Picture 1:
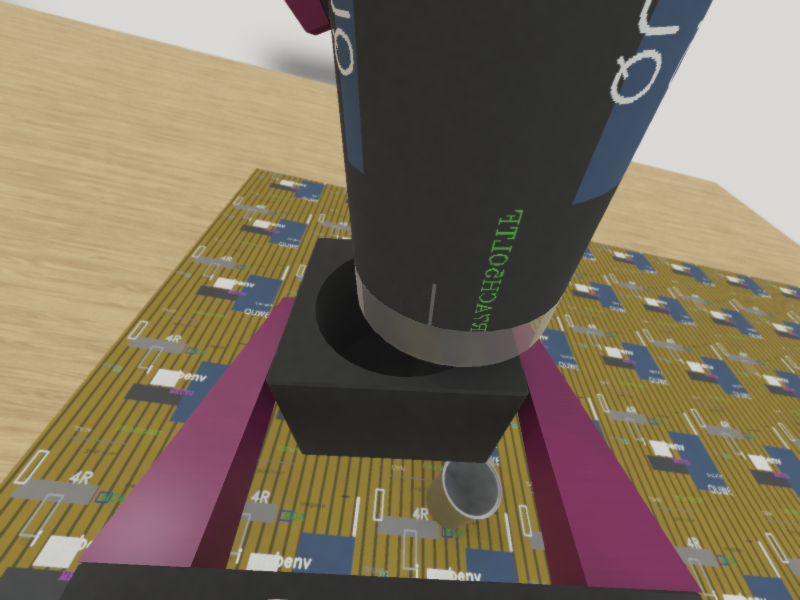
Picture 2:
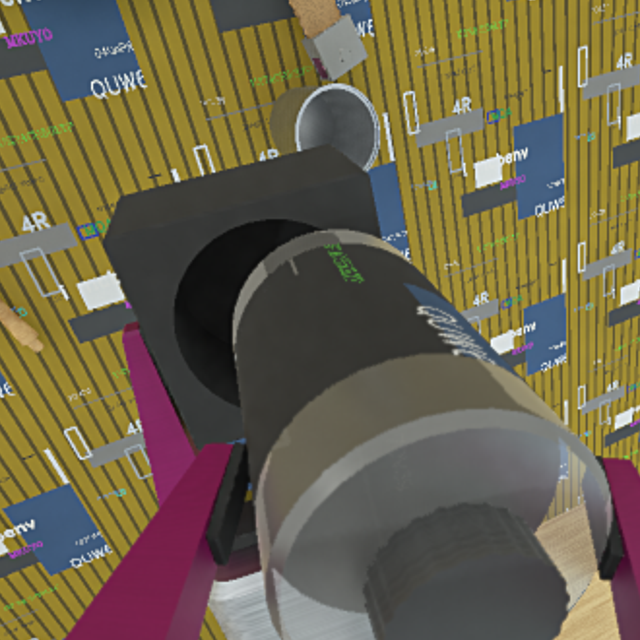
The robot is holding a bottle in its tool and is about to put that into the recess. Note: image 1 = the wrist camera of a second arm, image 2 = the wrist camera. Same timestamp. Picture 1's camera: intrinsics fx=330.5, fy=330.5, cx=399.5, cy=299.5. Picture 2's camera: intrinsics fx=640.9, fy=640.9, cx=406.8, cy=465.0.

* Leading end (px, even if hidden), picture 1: [451, 291]
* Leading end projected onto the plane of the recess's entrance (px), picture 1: [447, 309]
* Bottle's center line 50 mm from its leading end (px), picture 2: [373, 410]
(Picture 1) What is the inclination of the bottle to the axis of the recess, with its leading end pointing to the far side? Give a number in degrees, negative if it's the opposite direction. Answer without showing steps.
0
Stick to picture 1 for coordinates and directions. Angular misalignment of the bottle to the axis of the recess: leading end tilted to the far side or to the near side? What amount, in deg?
0°
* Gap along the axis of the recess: 8 mm
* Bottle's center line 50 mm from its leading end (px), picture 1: [480, 125]
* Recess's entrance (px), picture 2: [280, 324]
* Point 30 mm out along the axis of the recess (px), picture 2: [294, 366]
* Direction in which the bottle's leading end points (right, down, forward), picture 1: [-0.02, 0.71, 0.71]
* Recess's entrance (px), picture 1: [404, 300]
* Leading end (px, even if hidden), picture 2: [336, 332]
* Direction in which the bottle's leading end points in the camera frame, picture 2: [-0.27, -0.54, 0.80]
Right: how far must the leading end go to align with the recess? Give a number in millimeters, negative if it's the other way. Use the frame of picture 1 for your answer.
-15
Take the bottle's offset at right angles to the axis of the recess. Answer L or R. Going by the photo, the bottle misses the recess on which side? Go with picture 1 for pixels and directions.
R
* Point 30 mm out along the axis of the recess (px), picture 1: [408, 227]
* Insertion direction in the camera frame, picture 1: [-0.03, 0.70, 0.71]
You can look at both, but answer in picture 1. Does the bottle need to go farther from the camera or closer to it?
Farther from the camera, by 2 mm.
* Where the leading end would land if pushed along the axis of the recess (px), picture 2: [330, 321]
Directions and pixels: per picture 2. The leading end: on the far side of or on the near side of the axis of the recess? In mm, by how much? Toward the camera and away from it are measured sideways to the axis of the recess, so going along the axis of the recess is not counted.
Far side, 5 mm
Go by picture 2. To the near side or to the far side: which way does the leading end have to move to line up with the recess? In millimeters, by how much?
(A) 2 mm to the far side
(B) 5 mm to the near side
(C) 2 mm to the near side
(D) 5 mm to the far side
B
